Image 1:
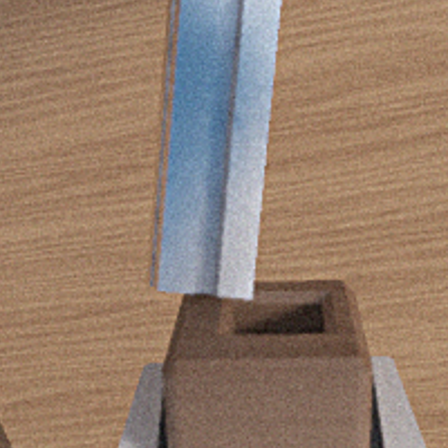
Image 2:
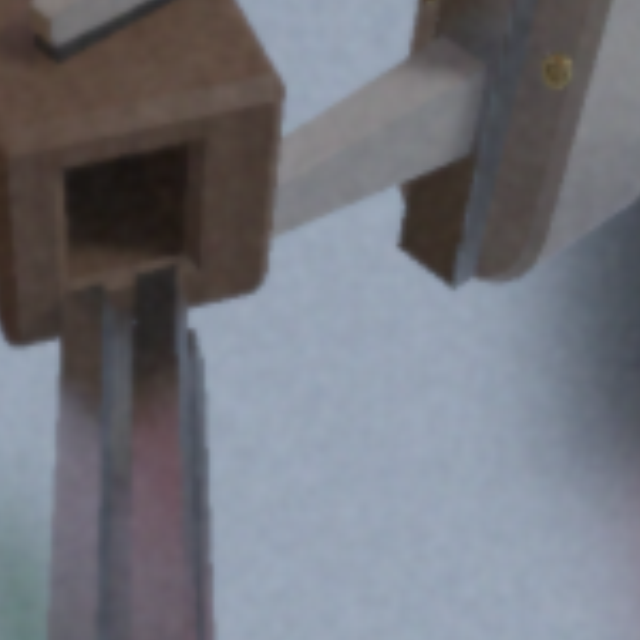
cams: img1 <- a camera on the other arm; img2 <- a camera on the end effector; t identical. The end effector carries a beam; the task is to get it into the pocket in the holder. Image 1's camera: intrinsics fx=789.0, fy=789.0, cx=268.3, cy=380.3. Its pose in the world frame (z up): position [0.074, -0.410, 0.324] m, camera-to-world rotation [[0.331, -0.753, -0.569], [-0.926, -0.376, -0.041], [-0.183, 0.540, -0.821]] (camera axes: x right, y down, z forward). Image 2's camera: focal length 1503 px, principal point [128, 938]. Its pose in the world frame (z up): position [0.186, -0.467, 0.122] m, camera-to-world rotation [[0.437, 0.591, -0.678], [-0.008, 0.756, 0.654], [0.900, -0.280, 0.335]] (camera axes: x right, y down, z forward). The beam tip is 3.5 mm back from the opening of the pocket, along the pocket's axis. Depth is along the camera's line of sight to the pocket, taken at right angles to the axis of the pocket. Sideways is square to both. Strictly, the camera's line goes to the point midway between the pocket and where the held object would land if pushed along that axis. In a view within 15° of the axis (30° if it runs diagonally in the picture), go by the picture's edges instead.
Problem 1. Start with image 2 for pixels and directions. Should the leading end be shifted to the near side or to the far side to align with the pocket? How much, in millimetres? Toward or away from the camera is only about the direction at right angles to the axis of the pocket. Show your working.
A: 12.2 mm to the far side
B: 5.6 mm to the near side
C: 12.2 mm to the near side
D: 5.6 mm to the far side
Image 2: leading end at [135, 329], pocket at [130, 222]
Image 1: leading end at [196, 291], pocket at [277, 311]
Let g be the gap along the axis, d the offset away from image 2's camera, and s the offset to the right in image 2
s ≈ -5.0 mm
In image 2 it looks 11.5 mm out along the axis: 0.67 g + 0.75 d + 0.01 s = 11.5
In image 1 it looks 3.5 mm out along the axis: 0.93 g - 0.13 d - 0.35 s = 3.5
Solving: g = 3.6 mm, d = 12.2 mm
=> C

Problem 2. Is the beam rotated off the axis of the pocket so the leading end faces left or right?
Right

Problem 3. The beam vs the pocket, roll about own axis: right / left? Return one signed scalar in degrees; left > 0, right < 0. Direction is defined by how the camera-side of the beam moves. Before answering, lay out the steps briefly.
Across its leading end, its midline runs from [80, 343] to [190, 314]
Matched to the pocket, that would run from [77, 329] to [192, 328]
So it's rolled about 15° left
=> +15

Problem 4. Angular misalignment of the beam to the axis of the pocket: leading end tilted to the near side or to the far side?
Far side
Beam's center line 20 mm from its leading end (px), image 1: [207, 167]
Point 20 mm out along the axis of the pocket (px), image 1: [275, 191]
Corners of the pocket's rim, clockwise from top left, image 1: [232, 295], [321, 294], [327, 329], [227, 330]
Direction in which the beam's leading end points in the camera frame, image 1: [-0.10, 0.98, 0.16]
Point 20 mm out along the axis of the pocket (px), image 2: [182, 333]
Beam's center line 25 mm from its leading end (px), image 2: [134, 457]
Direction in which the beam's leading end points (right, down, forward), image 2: [0.00, -0.84, 0.54]
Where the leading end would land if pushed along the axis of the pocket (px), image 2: [126, 310]
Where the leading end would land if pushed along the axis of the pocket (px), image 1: [198, 311]

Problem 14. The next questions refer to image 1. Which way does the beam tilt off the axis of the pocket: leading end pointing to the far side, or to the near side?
Near side

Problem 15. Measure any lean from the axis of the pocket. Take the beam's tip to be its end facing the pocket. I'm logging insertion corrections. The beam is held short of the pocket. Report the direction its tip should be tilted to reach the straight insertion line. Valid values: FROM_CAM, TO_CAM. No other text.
FROM_CAM
